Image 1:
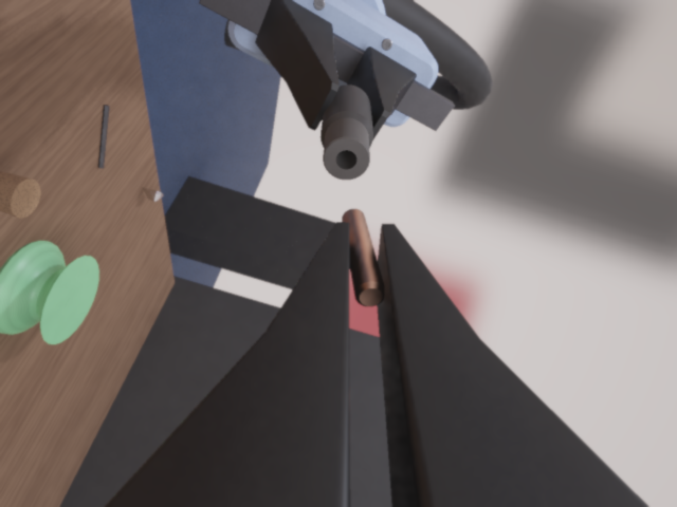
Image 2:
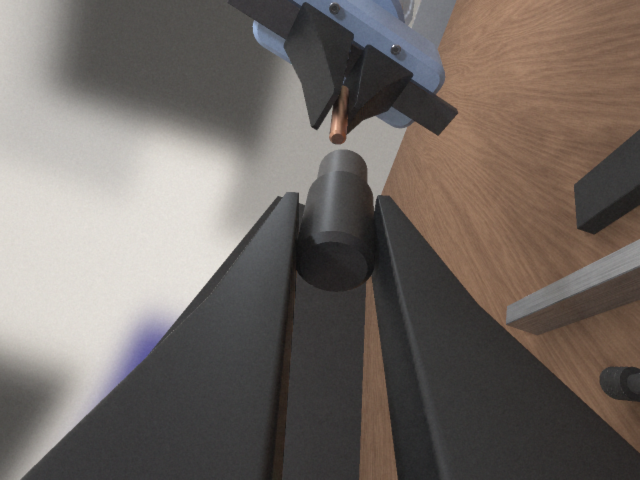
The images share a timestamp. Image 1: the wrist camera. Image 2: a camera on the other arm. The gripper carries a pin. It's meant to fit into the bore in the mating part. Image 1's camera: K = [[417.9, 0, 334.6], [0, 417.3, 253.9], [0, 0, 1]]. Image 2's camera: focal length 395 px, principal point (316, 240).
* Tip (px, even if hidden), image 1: (353, 217)
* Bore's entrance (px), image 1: (346, 159)
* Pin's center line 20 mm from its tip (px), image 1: (363, 261)
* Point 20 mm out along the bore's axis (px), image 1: (345, 197)
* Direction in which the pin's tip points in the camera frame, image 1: [-0.07, -0.53, 0.85]
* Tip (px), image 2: (337, 138)
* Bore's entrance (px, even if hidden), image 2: (343, 171)
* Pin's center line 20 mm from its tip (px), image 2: (340, 107)
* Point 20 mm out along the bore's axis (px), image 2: (346, 140)
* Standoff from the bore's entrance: 24.6 mm
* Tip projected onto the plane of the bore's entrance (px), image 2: (332, 175)
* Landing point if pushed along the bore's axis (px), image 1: (352, 168)
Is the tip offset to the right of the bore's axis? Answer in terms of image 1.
Yes
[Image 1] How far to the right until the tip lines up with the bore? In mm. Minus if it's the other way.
-1.8
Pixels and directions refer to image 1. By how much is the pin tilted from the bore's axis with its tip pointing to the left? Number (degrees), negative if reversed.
6
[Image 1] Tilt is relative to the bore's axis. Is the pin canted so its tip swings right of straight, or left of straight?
Left
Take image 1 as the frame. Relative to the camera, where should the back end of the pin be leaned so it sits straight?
Away from the camera
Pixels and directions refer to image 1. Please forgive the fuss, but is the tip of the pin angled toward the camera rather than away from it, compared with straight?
No
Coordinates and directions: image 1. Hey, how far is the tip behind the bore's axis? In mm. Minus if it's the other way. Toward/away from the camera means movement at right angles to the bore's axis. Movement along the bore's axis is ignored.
2.8
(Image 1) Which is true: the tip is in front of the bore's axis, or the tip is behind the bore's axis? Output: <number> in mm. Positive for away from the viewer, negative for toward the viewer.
2.8
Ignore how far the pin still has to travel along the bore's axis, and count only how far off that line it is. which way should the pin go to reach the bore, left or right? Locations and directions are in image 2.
right
